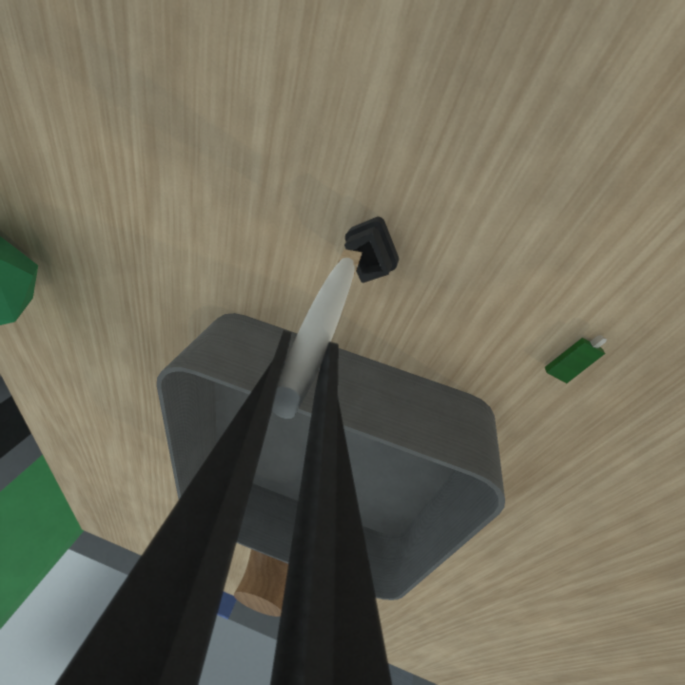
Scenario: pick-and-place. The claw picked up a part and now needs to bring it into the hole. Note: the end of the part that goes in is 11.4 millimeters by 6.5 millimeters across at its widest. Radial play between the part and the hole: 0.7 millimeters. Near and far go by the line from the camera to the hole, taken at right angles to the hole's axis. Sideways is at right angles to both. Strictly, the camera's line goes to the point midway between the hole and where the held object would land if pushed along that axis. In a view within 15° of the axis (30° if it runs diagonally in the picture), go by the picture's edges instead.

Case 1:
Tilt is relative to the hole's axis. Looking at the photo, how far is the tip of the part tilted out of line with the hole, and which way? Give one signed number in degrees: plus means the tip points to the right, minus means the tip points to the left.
-3°
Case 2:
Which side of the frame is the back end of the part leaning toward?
Right
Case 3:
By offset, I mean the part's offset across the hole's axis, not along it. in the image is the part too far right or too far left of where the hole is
too far left
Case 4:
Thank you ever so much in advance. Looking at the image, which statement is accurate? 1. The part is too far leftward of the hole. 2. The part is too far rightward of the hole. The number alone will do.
1
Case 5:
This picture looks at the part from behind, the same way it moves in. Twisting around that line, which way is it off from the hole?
Clockwise.
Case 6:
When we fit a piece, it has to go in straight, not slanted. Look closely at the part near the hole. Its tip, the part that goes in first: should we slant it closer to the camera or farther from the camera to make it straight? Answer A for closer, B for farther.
B
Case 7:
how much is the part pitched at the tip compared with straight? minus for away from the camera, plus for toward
+2°
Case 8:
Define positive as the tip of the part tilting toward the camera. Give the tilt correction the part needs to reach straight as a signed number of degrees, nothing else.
-2
